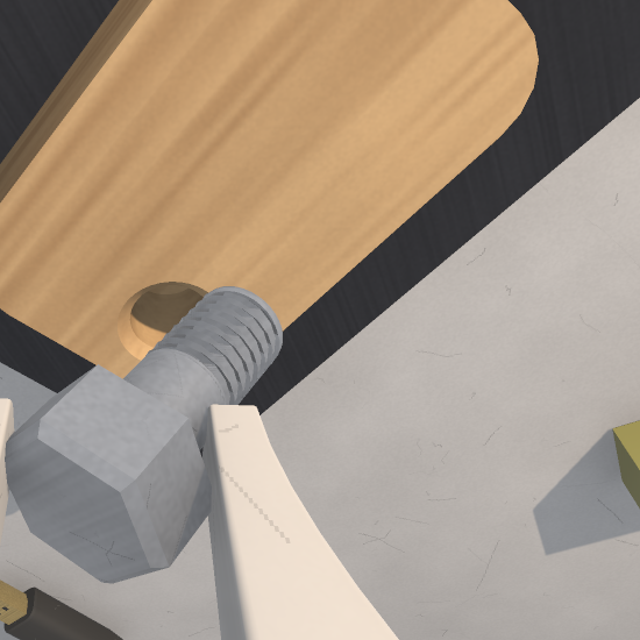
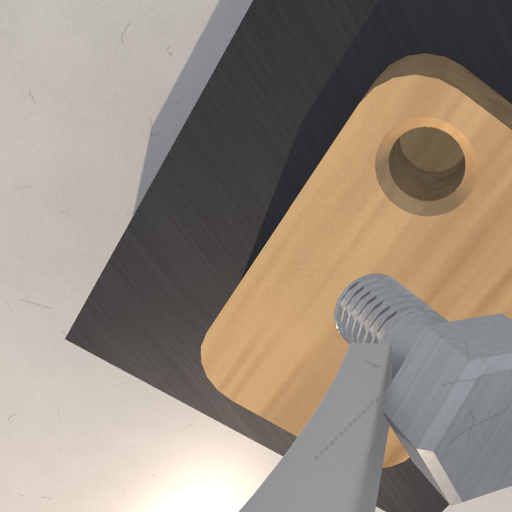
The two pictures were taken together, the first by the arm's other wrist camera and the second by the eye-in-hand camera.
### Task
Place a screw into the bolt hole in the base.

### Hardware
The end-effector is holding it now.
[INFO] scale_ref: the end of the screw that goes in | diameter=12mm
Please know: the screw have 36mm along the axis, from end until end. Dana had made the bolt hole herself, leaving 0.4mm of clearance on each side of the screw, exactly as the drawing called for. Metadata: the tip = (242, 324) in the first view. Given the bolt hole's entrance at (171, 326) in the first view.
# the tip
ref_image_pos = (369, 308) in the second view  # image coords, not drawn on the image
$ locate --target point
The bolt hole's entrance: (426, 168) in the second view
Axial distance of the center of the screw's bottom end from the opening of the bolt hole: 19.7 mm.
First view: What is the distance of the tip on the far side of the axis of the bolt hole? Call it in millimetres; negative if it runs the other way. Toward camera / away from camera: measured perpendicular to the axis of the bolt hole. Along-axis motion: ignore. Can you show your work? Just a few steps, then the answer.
The first view: tip at (242, 324), bolt hole at (171, 326)
The second view: tip at (369, 308), bolt hole at (426, 168)
Let g be the gap along the axis, d the offset away from the first view's camera, and s the offset to the right in the first view
s ≈ 9.8 mm
In the first view it looks 0.4 mm out along the axis: 0.61 g + 0.79 d - 0.05 s = 0.4
In the second view it looks 22.4 mm out along the axis: 0.32 g - 0.86 d + 0.4 s = 22.4
Solving: g = 19.8 mm, d = -14.1 mm
Final answer: -14.1
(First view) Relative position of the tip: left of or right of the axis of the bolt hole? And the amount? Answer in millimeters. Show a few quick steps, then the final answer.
Tip at (242, 324), bolt hole at (171, 326)
Gap along the axis ≈ 19.7 mm
Pushed straight in, it lands at (227, 242)
Its miss has a component of 65.5 px right
Scale that way ≈ 6.66 px/mm
Offset = 65.5 / 6.66 = 9.8 mm
Final answer: 9.8 mm right
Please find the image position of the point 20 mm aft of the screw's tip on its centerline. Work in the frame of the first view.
(157, 419)
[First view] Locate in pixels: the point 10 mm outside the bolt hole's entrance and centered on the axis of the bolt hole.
(173, 367)
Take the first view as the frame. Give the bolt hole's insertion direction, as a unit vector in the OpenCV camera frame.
[0.01, -0.62, 0.78]
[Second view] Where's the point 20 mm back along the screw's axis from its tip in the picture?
(435, 368)
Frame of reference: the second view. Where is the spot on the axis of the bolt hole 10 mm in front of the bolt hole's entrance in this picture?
(420, 189)
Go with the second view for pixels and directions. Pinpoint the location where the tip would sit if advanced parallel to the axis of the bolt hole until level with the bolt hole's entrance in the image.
(386, 253)
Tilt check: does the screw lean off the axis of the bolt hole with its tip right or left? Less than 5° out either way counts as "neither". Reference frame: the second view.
left
